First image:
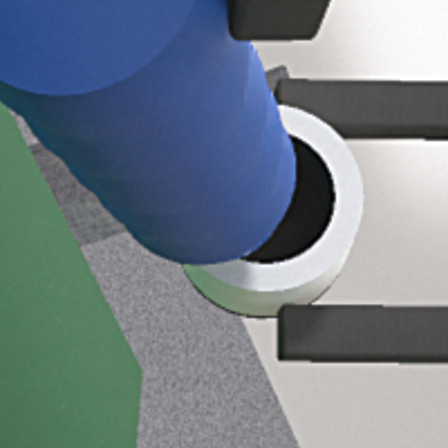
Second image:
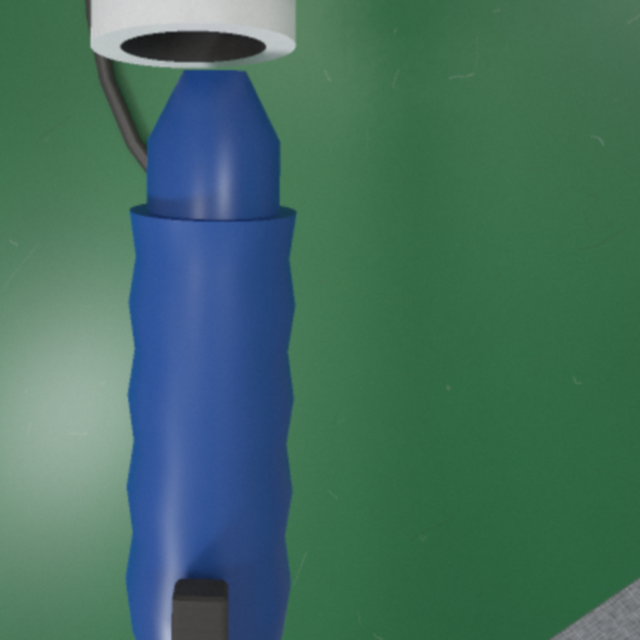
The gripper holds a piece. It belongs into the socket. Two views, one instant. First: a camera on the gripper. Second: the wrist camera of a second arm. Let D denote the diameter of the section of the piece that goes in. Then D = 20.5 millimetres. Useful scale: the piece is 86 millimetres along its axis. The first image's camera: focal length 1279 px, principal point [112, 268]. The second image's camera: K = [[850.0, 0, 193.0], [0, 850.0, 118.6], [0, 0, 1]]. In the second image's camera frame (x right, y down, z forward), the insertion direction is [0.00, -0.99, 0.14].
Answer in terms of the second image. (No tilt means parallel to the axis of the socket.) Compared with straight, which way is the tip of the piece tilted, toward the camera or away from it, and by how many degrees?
Toward the camera, 9°
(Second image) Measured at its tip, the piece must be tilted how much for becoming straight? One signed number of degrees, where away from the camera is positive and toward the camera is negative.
+9°
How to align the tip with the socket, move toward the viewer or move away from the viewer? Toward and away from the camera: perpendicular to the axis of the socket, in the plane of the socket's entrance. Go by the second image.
Toward
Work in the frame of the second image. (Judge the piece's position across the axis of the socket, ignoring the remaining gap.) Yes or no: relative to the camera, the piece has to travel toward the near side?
Yes
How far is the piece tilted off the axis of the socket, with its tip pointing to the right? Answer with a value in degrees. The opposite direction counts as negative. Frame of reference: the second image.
1
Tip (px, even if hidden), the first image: [227, 213]
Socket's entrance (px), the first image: [265, 196]
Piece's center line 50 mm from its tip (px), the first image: [157, 104]
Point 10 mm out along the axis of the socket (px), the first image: [267, 178]
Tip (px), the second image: [214, 70]
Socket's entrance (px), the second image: [193, 48]
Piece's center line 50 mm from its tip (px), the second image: [210, 392]
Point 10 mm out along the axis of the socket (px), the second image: [193, 115]
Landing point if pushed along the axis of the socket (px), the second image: [214, 56]
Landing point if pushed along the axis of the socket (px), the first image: [227, 217]
